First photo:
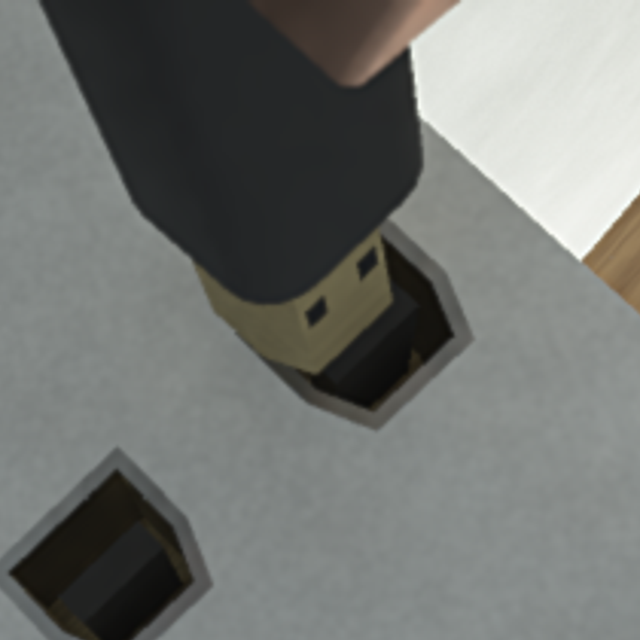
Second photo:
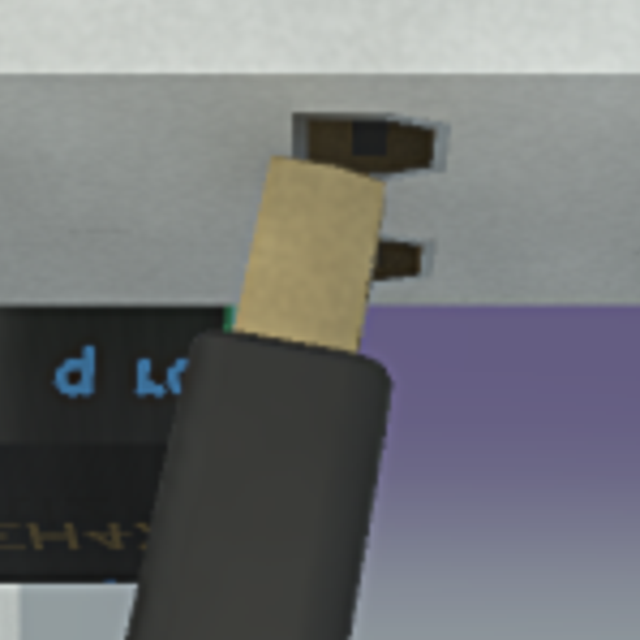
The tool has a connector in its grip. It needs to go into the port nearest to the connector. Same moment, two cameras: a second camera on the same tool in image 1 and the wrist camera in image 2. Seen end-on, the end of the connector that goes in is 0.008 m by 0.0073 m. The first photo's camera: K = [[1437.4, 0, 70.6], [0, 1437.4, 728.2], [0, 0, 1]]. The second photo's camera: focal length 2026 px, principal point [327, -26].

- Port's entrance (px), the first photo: [363, 326]
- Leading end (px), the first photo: [309, 301]
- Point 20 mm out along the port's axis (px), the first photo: [372, 155]
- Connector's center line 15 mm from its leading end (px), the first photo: [261, 139]
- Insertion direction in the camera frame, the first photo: [0.18, 0.09, 0.98]
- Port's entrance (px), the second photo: [370, 147]
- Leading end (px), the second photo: [328, 187]
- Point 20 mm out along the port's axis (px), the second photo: [373, 461]
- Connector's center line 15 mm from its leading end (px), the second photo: [284, 415]
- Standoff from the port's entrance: 0.0020 m
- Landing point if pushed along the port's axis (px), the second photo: [328, 157]
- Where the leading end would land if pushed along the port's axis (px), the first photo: [310, 315]

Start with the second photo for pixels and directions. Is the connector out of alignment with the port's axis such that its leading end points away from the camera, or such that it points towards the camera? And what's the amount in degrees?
0 degrees

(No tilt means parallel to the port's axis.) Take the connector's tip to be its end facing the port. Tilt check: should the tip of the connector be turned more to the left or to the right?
left

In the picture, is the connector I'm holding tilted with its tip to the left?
No

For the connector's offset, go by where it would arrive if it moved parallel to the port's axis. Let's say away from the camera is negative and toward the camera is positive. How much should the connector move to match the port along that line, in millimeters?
+1.6 mm

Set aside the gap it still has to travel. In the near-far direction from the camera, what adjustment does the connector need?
Move it nearer the camera.

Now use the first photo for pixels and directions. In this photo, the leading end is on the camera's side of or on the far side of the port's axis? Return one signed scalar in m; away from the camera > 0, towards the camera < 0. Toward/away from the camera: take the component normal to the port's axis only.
+0.0008

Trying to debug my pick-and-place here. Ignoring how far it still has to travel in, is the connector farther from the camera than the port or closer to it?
Farther

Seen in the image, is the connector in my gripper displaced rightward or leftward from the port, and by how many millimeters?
Leftward, 3.0 mm
